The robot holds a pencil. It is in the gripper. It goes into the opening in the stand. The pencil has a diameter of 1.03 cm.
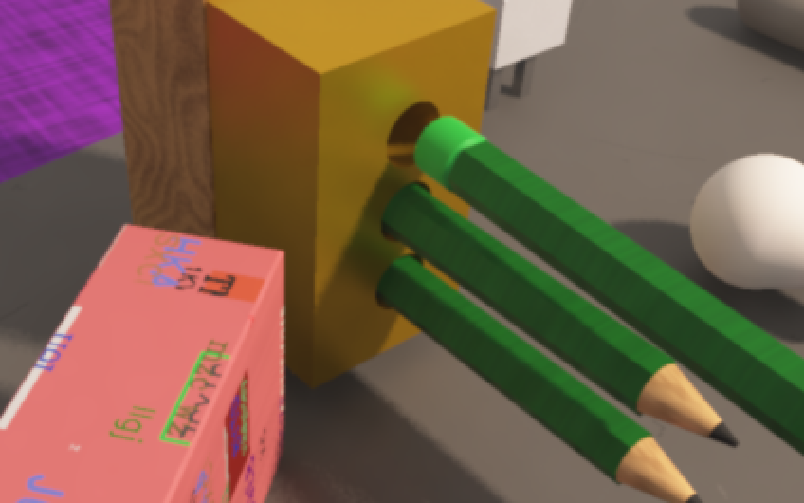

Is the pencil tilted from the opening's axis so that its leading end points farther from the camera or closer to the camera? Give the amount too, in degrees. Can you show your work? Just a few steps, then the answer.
If it were straight, the pencil would be seen about 53° from end-on
It's seen about 50° from end-on
Its back end leans 53 - 50 = 3° closer to the camera, so its leading end points farther from the camera
Answer: Farther, 3°

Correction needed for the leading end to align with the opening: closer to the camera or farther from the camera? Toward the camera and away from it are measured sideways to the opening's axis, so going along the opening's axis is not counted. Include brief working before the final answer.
Leading end at (434, 141), opening at (413, 135)
Gap along the axis ≈ 3.0 mm
Pushed straight in, it lands at (422, 134)
Its miss has a component of 7.6 px farther from the camera
Scale that way ≈ 3.58 px/mm
Offset = 7.6 / 3.58 = 2.1 mm
Answer: Closer

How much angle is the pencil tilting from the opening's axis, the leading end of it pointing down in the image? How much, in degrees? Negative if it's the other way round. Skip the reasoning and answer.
-2

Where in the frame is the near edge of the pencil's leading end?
(421, 133)

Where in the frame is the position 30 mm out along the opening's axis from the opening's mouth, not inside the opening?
(541, 217)

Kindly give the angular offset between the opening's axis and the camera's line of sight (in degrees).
52°

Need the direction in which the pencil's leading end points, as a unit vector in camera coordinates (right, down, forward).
[-0.56, -0.58, 0.59]

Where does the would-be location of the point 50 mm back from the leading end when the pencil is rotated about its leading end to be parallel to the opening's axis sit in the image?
(664, 289)

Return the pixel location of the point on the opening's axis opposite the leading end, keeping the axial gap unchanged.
(425, 142)
